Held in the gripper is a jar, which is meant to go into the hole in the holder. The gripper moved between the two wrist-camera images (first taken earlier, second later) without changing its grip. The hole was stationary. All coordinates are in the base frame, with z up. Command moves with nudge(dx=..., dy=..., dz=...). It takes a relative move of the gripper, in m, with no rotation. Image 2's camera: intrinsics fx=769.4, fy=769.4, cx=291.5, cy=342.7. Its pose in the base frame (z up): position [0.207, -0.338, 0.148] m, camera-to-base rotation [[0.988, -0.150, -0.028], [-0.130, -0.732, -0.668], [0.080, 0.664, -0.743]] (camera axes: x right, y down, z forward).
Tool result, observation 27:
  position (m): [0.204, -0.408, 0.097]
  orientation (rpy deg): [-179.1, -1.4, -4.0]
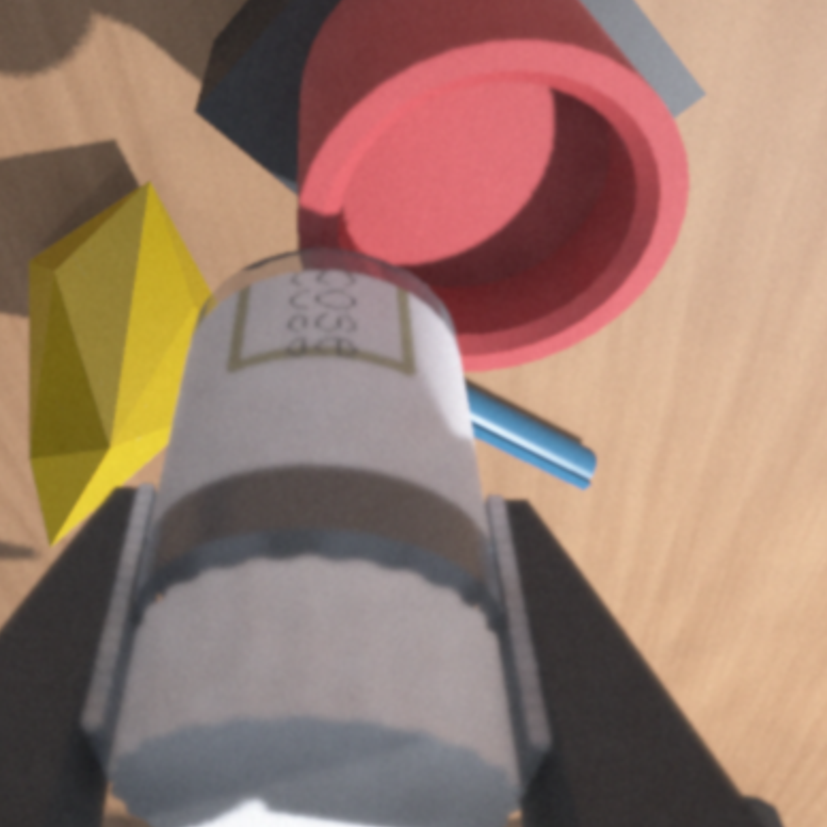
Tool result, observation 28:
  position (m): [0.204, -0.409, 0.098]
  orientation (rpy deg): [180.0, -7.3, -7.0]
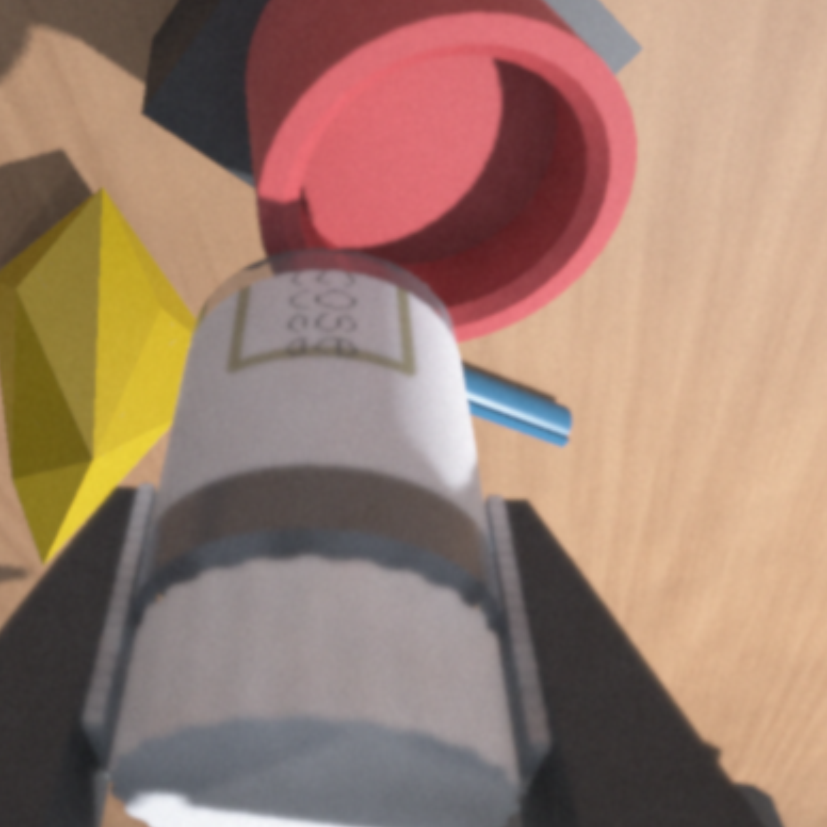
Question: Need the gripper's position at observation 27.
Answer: [0.204, -0.408, 0.097]
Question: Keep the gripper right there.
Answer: nudge(dx=0.000, dy=0.000, dz=0.000)
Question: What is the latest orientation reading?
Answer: [180.0, -7.3, -7.0]
